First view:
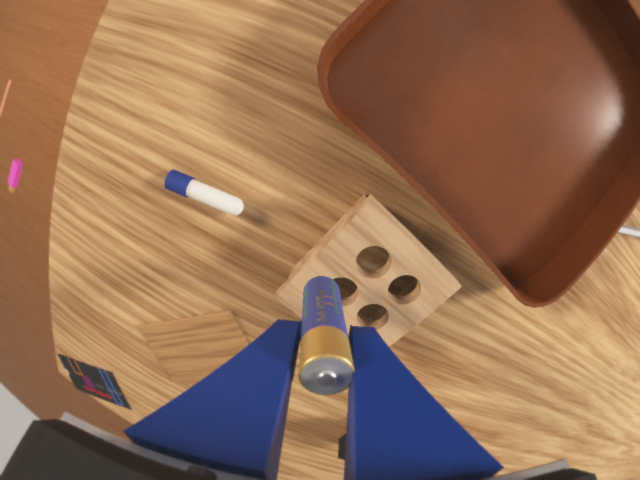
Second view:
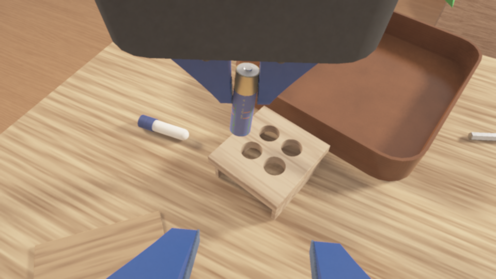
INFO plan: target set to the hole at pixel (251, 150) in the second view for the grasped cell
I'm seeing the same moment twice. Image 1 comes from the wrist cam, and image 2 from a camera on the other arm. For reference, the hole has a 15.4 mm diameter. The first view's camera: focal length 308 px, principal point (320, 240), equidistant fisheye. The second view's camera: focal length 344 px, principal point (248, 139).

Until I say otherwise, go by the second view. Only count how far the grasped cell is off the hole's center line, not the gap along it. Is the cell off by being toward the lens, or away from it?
Away from the lens, 7.6 mm.

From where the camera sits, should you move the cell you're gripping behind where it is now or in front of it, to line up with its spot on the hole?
In front

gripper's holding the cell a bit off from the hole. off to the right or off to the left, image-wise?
to the left

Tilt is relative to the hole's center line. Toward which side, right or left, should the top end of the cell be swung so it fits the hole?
left

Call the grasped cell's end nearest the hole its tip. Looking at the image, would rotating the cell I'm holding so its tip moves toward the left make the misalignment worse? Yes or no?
Yes

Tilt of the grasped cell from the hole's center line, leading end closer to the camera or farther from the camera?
Closer

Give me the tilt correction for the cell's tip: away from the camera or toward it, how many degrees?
Away from the camera, 5°
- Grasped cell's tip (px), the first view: (321, 292)
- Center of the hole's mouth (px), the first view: (341, 292)
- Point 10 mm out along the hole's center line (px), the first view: (340, 304)
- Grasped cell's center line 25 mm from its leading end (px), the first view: (323, 325)
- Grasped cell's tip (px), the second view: (240, 129)
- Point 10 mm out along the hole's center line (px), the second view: (252, 141)
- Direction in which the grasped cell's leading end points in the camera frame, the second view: [-0.11, 0.67, 0.74]
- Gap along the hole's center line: 13.6 mm
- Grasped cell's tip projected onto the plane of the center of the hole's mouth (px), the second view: (240, 141)
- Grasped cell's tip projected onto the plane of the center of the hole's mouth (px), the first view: (323, 276)

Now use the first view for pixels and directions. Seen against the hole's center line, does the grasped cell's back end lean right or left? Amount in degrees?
5 degrees right

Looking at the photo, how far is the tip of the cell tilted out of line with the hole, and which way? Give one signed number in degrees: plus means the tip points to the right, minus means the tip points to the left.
-5°

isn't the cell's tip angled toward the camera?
no

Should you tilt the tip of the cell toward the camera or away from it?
toward
